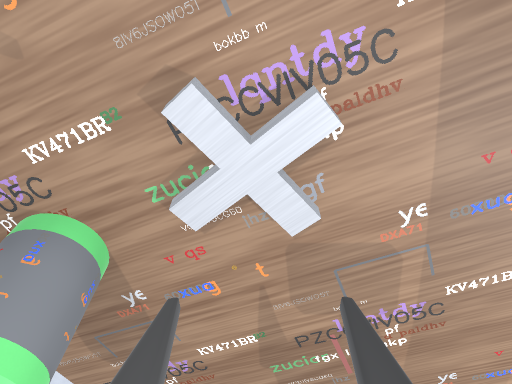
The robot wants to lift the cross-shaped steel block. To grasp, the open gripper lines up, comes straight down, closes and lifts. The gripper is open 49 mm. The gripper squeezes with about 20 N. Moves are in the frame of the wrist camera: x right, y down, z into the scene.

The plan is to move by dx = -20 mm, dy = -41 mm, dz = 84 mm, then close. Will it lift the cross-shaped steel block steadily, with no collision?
No.

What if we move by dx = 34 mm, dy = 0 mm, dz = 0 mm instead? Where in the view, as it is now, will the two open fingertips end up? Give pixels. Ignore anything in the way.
[291, 303] and [452, 302]

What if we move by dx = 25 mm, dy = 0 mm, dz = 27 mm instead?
[261, 280] and [389, 280]
